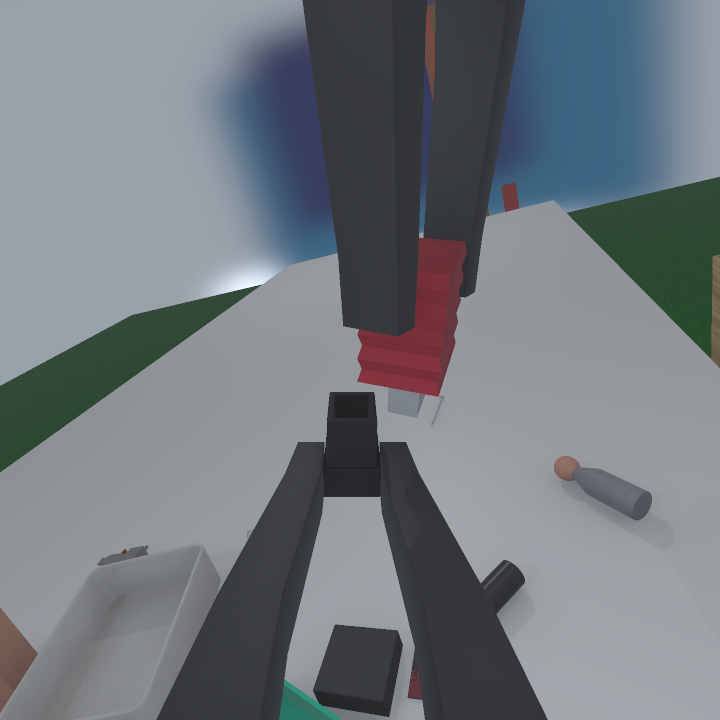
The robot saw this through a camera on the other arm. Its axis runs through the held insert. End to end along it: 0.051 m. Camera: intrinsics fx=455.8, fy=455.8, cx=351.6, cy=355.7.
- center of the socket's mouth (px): (352, 405)
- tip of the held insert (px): (406, 403)
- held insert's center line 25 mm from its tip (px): (411, 336)
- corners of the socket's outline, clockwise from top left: (335, 394), (368, 394), (370, 417), (333, 417)
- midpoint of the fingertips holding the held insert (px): (417, 306)
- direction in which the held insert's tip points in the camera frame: [0.00, 0.87, 0.49]
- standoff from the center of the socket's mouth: 1.2 mm
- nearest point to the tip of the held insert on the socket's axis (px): (352, 402)
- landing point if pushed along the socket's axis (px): (406, 406)
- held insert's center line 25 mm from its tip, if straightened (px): (410, 332)
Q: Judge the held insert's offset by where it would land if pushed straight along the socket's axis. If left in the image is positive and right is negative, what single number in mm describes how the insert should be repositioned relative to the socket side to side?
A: +18.1 mm
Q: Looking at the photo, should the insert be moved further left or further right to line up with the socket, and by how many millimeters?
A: Further left, 18.1 mm
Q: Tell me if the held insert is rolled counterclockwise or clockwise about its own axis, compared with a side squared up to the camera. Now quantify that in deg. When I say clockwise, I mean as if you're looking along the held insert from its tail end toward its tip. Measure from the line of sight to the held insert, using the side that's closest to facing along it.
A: clockwise, 11°
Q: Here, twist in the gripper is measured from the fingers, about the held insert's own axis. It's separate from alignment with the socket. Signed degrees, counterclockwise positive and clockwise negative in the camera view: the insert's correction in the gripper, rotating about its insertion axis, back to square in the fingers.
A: -14°
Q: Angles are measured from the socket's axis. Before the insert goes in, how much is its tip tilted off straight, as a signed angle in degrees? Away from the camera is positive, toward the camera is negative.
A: +6°
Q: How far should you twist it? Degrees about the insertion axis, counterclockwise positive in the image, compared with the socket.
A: +19
